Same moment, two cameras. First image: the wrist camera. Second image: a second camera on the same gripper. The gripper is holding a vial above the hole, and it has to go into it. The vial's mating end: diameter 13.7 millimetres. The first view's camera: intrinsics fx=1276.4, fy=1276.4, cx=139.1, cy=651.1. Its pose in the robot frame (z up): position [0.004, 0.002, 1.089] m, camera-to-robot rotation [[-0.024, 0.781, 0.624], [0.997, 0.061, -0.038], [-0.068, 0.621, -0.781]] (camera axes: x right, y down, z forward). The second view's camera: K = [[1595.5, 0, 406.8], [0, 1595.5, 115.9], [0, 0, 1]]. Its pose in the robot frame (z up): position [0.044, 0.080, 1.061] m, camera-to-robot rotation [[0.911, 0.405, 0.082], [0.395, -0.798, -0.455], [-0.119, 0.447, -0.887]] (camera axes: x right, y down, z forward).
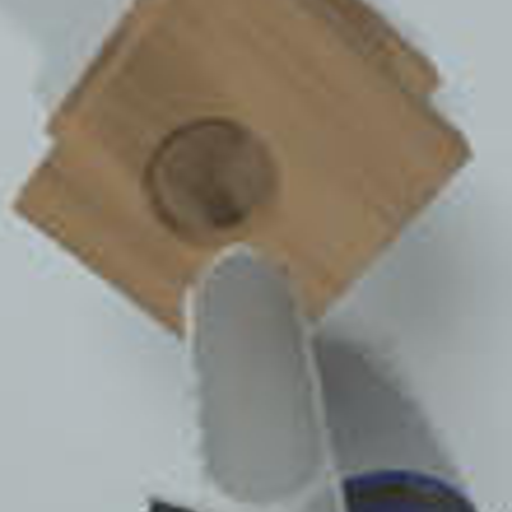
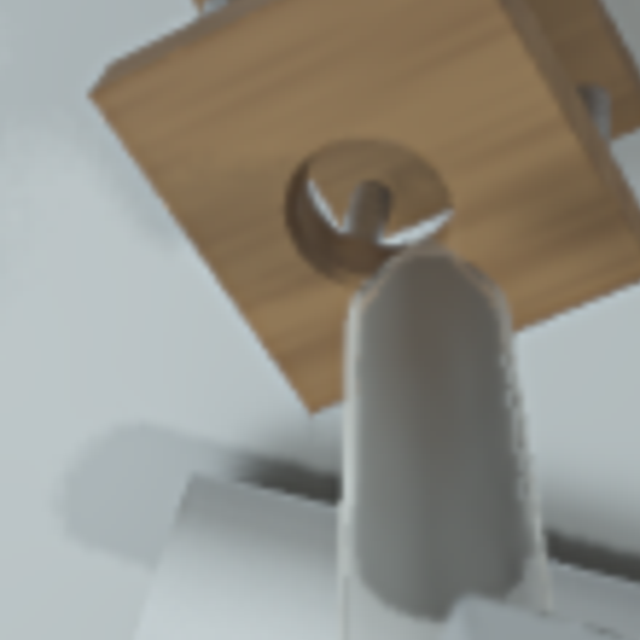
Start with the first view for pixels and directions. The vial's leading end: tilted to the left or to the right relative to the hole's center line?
Left
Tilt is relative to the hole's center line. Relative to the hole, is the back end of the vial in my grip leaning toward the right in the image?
Yes
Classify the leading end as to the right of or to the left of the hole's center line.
Right
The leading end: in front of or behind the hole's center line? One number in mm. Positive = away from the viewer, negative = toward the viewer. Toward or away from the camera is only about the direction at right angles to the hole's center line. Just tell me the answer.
5
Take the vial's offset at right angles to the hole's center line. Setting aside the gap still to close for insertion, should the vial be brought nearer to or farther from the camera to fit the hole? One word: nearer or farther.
nearer
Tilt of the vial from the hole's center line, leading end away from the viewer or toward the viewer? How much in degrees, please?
Toward, 7 degrees
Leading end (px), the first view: [235, 255]
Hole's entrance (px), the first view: [212, 191]
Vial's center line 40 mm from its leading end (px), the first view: [262, 455]
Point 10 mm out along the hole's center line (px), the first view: [210, 220]
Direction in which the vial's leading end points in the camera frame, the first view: [-0.01, -0.71, 0.71]
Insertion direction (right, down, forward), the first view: [0.07, -0.62, 0.78]
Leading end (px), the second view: [424, 253]
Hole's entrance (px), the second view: [373, 216]
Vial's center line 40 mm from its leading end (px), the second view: [442, 550]
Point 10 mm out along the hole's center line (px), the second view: [357, 272]
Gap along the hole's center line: 8 mm
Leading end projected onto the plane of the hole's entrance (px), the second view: [434, 210]
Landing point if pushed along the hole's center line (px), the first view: [236, 232]
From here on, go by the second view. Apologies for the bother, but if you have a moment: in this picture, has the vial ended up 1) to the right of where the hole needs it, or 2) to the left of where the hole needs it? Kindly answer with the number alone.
1
